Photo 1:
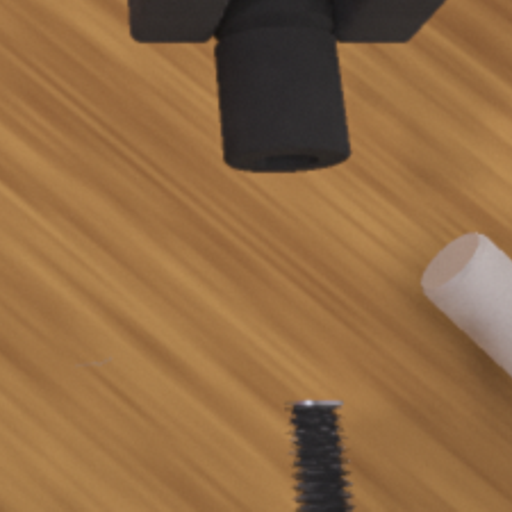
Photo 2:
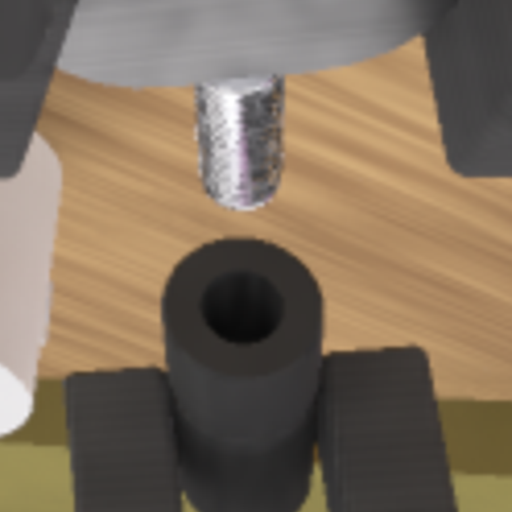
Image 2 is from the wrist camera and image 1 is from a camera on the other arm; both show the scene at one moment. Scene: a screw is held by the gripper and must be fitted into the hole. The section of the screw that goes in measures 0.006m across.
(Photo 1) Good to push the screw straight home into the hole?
Yes. It's lined up and straight, so push it straight in.

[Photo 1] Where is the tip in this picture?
(313, 400)

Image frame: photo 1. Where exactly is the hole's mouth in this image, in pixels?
(286, 161)

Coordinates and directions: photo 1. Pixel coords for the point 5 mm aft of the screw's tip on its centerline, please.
(319, 456)

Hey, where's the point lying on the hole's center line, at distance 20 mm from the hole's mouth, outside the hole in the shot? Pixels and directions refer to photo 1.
(308, 361)

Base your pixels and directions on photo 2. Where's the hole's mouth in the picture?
(242, 306)

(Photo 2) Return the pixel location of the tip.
(240, 175)

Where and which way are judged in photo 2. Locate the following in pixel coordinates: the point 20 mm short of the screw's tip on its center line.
(238, 31)

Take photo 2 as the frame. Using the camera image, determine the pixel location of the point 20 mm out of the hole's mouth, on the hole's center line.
(240, 197)

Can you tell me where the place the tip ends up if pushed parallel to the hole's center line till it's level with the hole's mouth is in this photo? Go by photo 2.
(241, 306)

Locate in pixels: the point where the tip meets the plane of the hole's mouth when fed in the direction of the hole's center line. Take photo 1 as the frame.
(286, 161)
